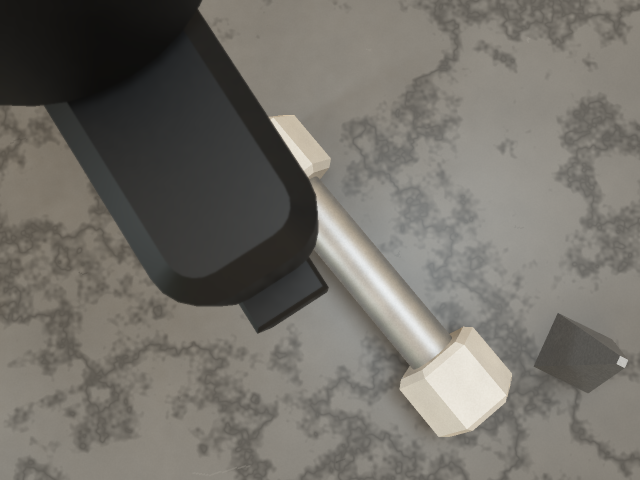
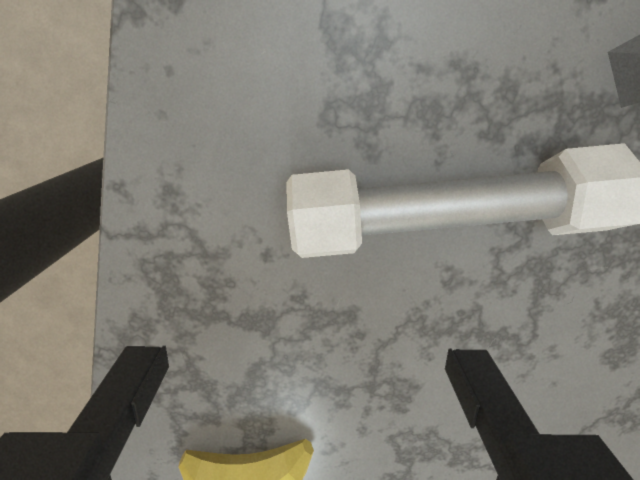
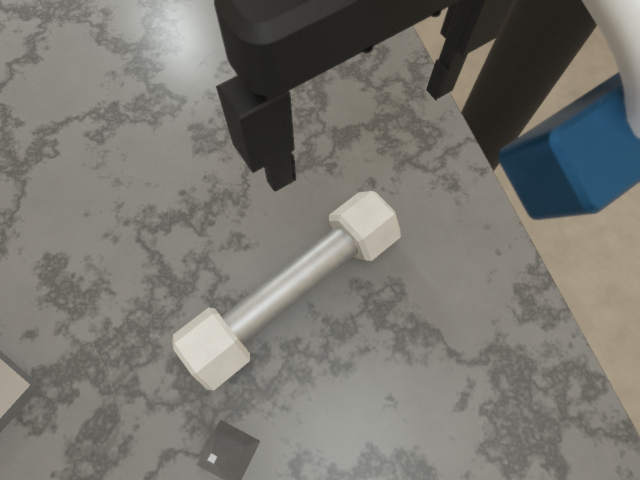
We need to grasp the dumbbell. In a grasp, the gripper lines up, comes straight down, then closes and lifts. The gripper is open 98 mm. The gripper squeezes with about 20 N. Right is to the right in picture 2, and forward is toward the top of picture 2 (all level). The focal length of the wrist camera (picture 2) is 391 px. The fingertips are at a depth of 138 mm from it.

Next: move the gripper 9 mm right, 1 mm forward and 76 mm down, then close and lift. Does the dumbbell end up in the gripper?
No.

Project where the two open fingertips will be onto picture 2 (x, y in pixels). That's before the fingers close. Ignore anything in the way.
(234, 258) and (418, 260)

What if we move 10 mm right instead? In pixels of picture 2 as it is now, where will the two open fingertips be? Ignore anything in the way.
(197, 355) and (474, 358)

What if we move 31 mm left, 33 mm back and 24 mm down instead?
(126, 379) and (349, 381)

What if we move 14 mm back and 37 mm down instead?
(200, 326) and (416, 328)

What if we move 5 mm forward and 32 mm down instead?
(192, 296) and (424, 299)

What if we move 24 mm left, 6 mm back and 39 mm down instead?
(144, 308) and (363, 311)

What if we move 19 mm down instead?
(184, 323) and (431, 326)

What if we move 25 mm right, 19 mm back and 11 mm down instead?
(248, 376) and (493, 378)

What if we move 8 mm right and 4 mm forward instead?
(188, 346) and (469, 349)
